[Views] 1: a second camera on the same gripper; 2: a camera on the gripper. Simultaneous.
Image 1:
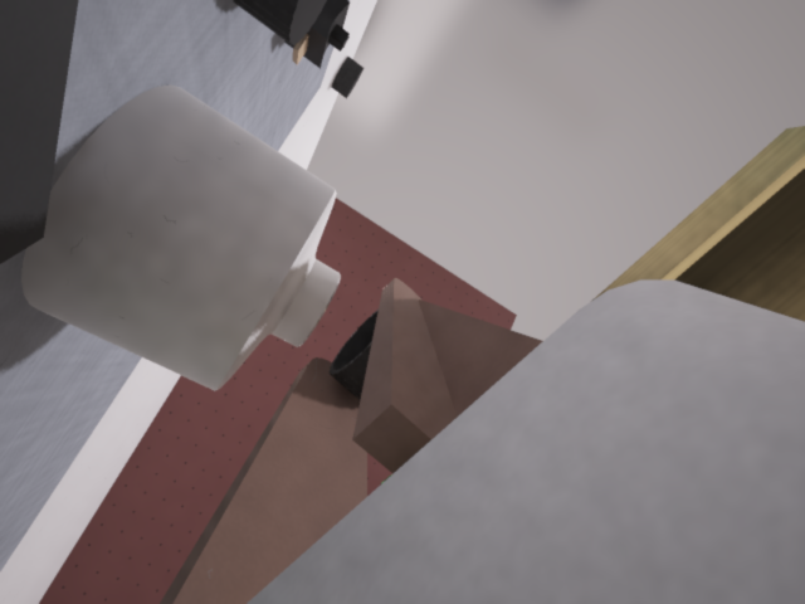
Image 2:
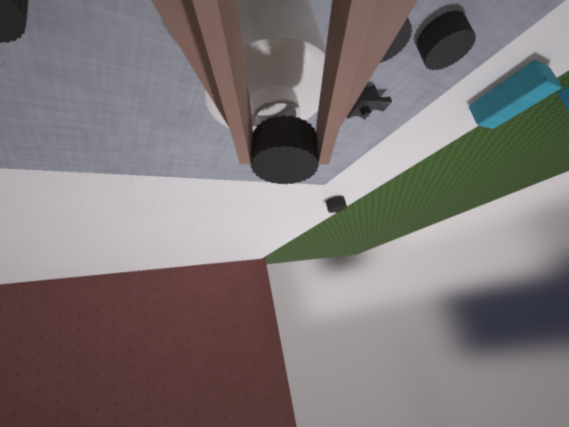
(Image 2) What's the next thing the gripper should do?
Tilt the held lid's tail end 11° right and 8° to the far side, pivoting on its leading end. Move the held lid 1.8 mm left and 3.9 mm to the far side. Then guide it straight on.
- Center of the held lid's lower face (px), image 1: [363, 335]
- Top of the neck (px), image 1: [319, 310]
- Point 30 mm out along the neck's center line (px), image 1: [399, 354]
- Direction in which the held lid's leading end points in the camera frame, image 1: [-0.70, -0.68, -0.22]
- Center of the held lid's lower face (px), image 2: [284, 138]
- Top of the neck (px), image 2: [276, 118]
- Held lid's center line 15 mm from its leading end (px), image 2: [284, 164]
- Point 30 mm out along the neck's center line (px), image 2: [288, 169]
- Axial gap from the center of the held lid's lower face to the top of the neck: 15.2 mm
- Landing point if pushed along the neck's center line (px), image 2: [278, 112]
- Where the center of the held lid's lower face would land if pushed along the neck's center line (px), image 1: [320, 311]
